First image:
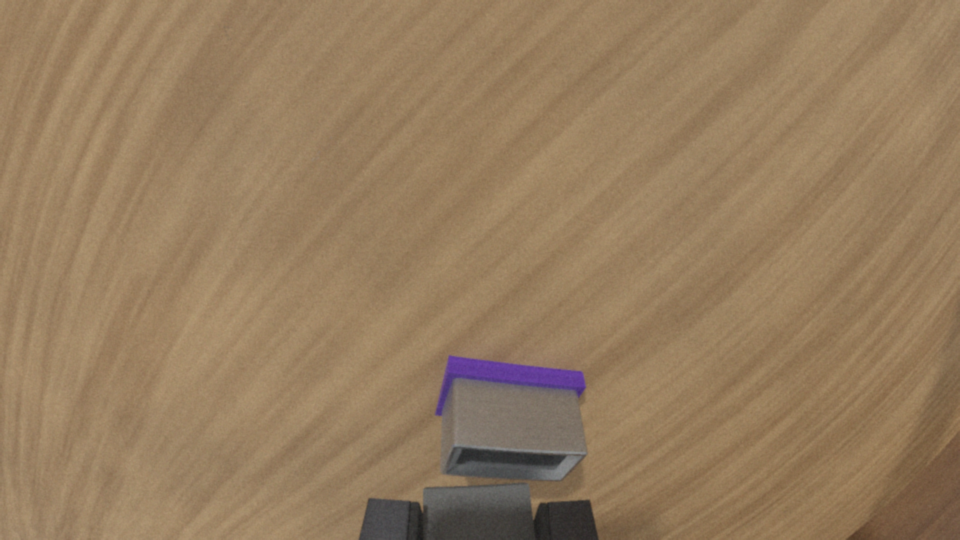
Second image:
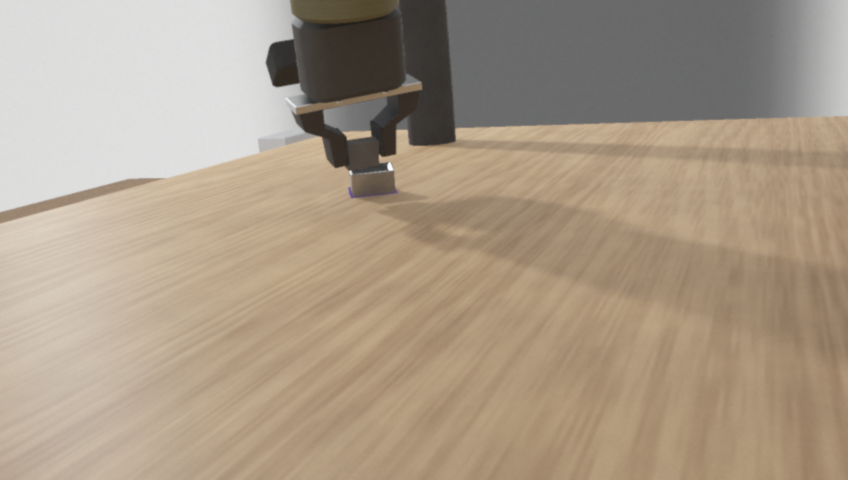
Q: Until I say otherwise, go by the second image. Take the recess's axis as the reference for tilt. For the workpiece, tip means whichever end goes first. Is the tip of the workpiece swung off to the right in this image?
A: No.
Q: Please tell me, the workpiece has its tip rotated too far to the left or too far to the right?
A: Too far to the left.
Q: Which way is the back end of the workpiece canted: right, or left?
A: It's canted right.
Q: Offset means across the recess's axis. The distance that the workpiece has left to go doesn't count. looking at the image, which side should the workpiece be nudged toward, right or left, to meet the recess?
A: right
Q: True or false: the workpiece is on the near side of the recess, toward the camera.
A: True
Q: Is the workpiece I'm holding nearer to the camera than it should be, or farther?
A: It's nearer than it should be.
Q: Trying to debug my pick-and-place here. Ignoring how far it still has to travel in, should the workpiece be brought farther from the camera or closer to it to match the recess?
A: Farther
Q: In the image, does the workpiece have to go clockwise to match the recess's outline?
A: Yes.
